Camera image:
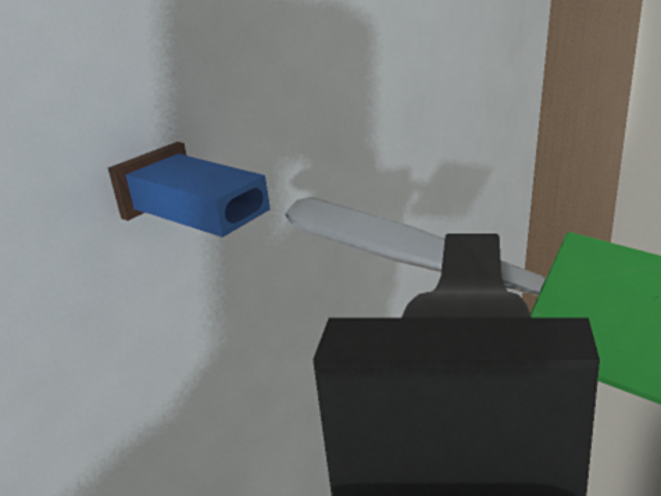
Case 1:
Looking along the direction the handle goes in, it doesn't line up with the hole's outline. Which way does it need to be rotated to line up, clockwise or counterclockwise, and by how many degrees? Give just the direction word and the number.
clockwise 23
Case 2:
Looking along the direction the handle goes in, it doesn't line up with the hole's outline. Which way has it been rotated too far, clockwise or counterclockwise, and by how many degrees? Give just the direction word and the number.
counterclockwise 23
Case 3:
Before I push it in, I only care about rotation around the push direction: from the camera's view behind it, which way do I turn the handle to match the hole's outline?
Clockwise
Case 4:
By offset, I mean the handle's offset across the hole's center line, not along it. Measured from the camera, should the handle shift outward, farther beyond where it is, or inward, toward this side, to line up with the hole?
Inward
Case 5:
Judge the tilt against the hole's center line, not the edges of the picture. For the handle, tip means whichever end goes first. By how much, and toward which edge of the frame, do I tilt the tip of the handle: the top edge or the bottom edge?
2° toward the bottom edge
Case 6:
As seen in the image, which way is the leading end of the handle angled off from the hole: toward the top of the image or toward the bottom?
top
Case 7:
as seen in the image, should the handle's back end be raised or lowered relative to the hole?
it should be raised.
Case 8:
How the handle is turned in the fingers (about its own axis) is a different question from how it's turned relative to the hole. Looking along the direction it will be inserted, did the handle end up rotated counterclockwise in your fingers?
Yes
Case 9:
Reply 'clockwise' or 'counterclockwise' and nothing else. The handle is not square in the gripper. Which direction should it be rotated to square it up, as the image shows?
clockwise
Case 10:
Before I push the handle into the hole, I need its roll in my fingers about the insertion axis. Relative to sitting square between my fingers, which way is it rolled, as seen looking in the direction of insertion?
Counterclockwise
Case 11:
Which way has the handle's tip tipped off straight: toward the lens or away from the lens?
Away from the lens, by 2°.
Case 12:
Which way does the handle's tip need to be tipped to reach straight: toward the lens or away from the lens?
Toward the lens, by 2°.
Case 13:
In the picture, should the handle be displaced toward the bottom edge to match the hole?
Yes
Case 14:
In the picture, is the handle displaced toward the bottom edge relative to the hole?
No
